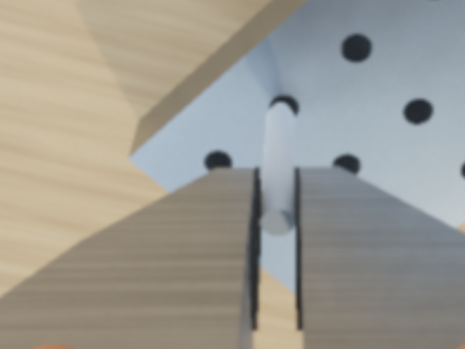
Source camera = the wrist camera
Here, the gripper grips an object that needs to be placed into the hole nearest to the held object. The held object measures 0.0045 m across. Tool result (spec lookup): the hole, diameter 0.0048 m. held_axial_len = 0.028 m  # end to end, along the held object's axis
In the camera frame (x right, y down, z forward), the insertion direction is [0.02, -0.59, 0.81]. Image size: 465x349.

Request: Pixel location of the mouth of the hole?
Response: (284, 108)
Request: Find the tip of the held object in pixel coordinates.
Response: (280, 110)
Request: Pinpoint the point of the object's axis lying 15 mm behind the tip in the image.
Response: (279, 164)
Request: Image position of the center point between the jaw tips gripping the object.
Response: (278, 192)
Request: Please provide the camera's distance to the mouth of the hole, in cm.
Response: 14.1 cm
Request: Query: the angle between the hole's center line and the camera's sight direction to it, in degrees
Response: 30
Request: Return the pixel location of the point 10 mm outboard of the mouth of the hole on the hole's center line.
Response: (284, 141)
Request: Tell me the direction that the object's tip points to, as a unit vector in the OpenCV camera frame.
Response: [0.02, -0.61, 0.80]
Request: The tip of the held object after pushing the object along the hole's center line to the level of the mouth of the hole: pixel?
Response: (280, 105)
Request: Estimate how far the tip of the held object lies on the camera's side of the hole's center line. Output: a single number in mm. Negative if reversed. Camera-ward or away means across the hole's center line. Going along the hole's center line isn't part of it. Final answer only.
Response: 0.5
